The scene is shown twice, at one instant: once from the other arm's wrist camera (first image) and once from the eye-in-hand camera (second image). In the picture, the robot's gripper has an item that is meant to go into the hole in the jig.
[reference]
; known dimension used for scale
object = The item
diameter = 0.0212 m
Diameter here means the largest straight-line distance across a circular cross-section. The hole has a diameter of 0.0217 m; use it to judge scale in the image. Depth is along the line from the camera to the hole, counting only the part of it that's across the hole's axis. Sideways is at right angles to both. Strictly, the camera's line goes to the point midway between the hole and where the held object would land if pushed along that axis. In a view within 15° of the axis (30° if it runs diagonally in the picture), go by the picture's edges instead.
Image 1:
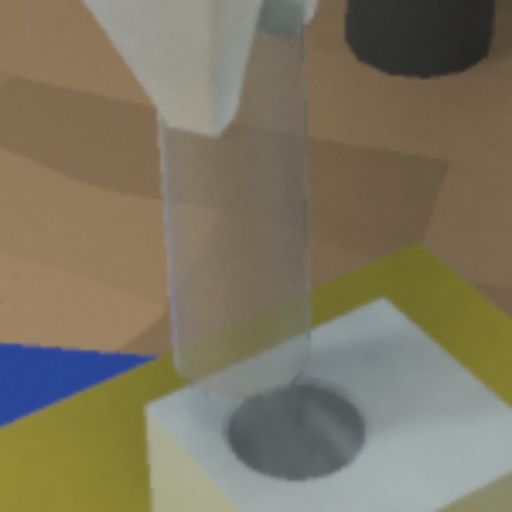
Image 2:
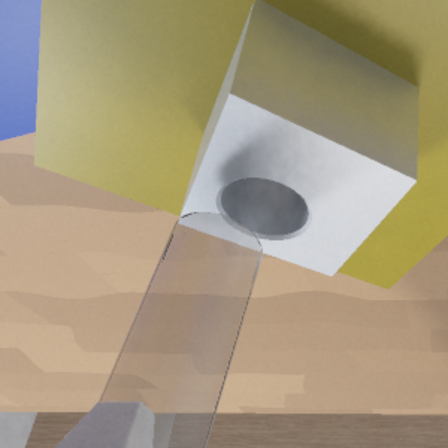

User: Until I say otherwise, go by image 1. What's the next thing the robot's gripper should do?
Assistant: Tilt the item's back end 5.4° toward the viewer, pivoting on its tip. Move the item 8 mm to the right and 4 mm toward the viewer. Then push it straight in.

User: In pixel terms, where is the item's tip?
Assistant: x=242, y=360

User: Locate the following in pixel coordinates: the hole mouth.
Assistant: x=296, y=426

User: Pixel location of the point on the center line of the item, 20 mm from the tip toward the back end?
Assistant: x=238, y=251

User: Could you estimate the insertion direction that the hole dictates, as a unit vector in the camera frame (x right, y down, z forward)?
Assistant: [0.03, 0.78, 0.63]

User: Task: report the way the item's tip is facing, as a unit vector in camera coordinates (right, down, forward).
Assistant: [0.04, 0.83, 0.55]

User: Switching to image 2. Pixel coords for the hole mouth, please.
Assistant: x=264, y=211

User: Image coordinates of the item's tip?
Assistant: x=219, y=240

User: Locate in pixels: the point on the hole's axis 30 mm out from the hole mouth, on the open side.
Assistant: x=245, y=313

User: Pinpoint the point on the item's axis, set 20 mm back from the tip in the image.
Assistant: x=195, y=307

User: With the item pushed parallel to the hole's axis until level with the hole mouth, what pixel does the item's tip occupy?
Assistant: x=227, y=209

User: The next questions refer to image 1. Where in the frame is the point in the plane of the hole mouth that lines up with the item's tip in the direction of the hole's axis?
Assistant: x=243, y=408
